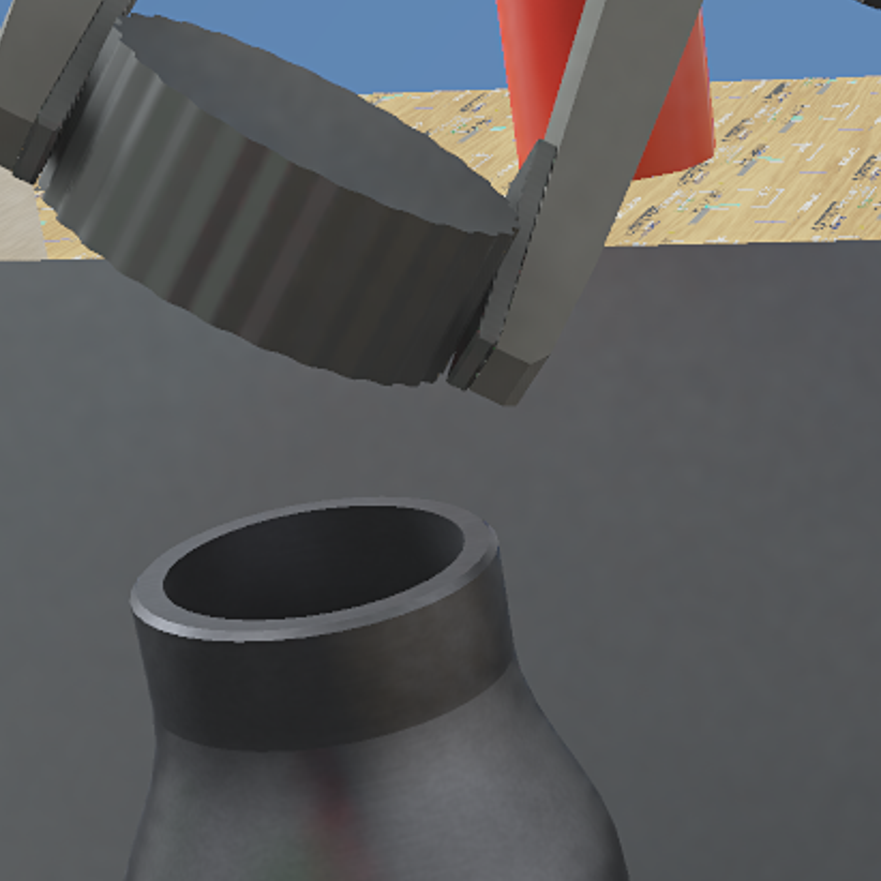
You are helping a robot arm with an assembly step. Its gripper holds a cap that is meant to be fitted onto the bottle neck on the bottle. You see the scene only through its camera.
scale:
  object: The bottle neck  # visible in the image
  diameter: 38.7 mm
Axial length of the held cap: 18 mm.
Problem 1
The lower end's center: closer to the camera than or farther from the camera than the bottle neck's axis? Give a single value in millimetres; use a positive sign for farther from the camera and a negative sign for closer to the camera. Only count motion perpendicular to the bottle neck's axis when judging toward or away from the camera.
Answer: +3
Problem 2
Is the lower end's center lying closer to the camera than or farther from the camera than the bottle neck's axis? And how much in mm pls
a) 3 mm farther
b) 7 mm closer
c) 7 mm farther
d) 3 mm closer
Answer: a
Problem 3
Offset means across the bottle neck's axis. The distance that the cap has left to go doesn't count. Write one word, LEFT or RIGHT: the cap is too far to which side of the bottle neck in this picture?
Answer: LEFT
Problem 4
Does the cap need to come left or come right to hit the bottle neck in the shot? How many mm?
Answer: Right, 2 mm
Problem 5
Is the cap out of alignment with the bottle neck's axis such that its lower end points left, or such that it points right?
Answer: Left
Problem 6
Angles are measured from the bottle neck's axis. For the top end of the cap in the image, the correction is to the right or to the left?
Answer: left
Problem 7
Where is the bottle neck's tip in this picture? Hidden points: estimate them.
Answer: [315, 559]
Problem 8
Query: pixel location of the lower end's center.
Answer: [247, 274]
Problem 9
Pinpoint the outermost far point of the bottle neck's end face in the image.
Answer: [304, 503]
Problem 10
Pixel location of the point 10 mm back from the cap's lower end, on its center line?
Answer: [290, 190]
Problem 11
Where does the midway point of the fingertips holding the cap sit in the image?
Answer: [259, 261]
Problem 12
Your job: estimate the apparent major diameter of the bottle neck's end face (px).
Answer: 356
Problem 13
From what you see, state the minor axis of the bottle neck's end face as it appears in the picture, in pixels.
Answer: 121
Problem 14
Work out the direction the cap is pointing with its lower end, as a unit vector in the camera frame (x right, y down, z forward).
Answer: [-0.50, 0.84, 0.22]
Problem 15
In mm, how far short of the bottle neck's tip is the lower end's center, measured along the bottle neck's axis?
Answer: 31 mm
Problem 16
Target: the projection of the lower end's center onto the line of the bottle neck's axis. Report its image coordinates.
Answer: [264, 278]
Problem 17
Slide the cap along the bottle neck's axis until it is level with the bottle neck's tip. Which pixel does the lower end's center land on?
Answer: [298, 553]
